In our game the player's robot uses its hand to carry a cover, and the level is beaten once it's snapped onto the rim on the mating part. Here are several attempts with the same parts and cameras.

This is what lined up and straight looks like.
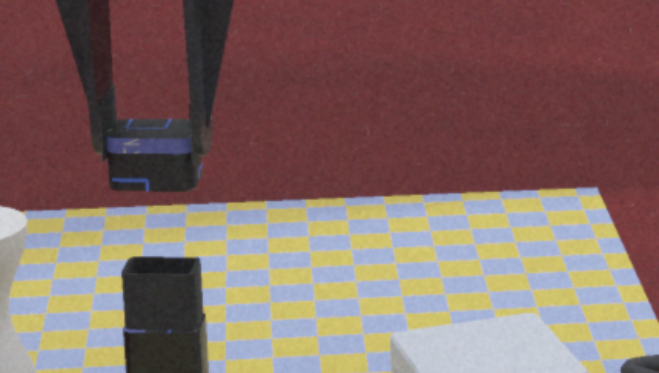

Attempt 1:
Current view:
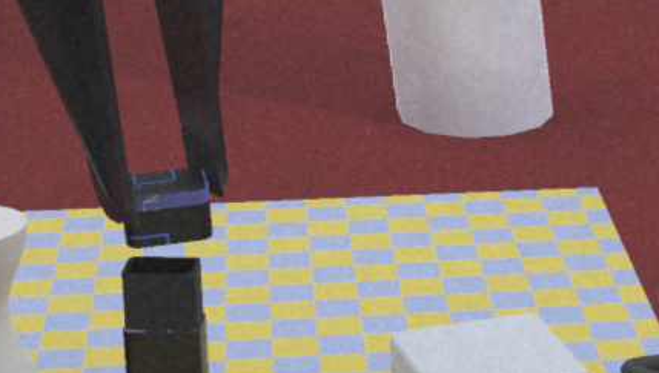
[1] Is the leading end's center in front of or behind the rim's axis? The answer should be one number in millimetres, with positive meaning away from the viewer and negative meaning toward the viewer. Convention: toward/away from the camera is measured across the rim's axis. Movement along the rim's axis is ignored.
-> 1

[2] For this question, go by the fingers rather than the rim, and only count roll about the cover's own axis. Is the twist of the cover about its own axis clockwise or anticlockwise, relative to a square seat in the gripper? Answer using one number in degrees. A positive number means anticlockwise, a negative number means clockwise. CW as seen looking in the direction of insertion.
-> -23
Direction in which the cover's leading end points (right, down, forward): [0.02, 0.91, 0.40]

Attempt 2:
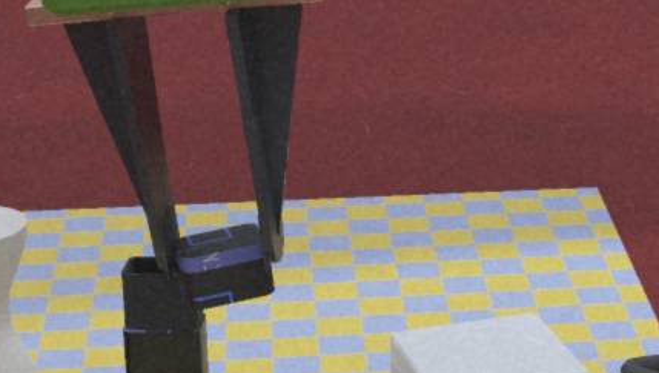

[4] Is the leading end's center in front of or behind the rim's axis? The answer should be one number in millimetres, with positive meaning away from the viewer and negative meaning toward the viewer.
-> -29

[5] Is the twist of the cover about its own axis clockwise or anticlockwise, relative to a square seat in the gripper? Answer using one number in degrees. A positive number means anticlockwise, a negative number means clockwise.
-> 21
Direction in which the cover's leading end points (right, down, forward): [0.09, 0.93, 0.36]

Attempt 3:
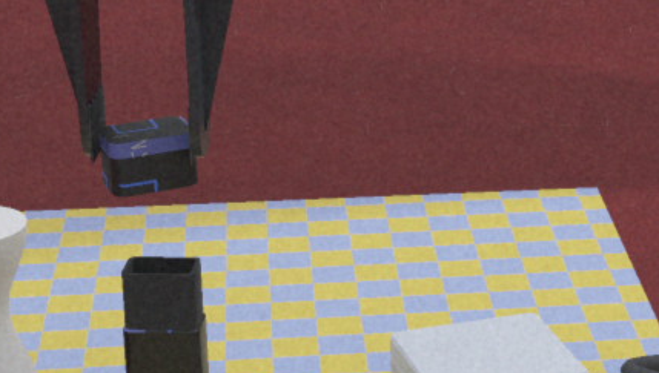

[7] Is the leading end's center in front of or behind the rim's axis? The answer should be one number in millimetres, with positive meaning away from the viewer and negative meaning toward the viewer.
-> -3

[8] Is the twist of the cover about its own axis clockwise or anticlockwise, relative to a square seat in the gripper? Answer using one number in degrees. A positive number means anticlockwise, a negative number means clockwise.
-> 25
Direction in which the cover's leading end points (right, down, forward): [0.02, 0.94, 0.35]

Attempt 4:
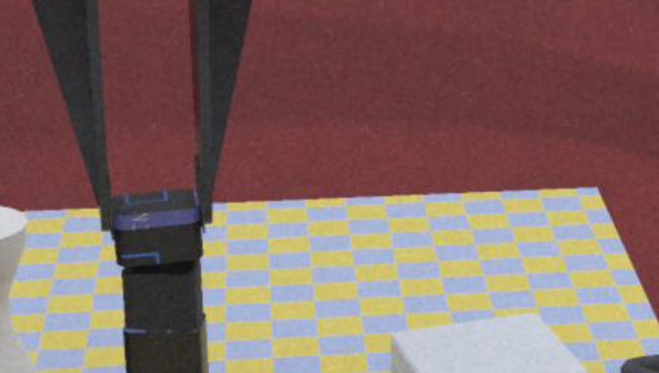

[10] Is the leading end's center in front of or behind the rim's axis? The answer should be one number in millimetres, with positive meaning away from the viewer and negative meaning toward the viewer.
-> -2

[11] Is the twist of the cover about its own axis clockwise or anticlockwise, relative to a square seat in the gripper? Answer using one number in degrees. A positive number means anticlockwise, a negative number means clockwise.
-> -1
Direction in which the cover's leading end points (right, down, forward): [0.02, 0.94, 0.35]

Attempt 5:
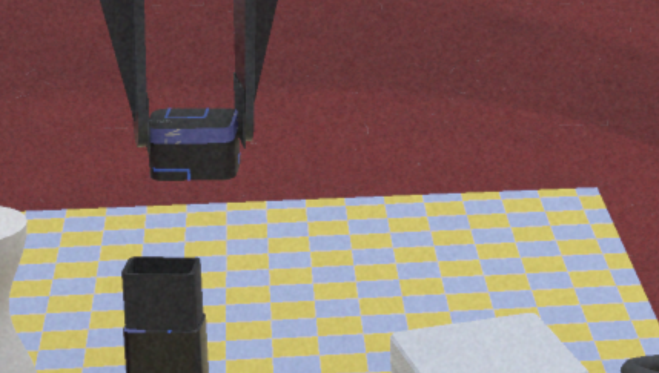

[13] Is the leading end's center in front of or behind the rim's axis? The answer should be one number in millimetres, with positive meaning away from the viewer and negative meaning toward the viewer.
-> 4

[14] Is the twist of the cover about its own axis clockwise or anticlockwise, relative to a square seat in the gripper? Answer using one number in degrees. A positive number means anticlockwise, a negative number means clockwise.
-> -14
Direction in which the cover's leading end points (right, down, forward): [0.00, 0.93, 0.37]

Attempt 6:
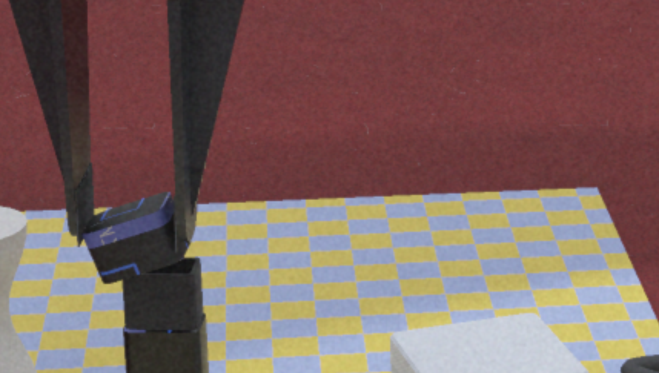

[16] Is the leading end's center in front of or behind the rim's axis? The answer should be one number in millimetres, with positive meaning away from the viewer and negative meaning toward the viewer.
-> -18

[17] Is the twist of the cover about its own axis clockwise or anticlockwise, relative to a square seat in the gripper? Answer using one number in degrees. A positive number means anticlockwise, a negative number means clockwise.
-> 0
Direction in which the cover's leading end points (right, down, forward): [0.31, 0.89, 0.32]

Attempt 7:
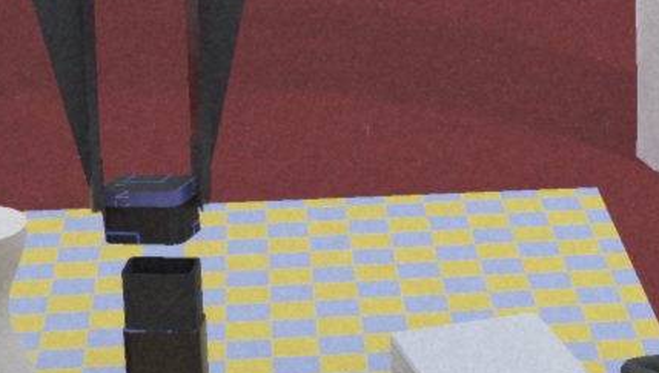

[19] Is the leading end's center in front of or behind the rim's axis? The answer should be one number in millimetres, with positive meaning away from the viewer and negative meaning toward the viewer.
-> -1

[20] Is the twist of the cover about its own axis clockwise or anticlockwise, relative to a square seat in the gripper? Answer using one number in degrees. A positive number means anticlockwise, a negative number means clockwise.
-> -30
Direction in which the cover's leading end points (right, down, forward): [0.05, 0.96, 0.27]
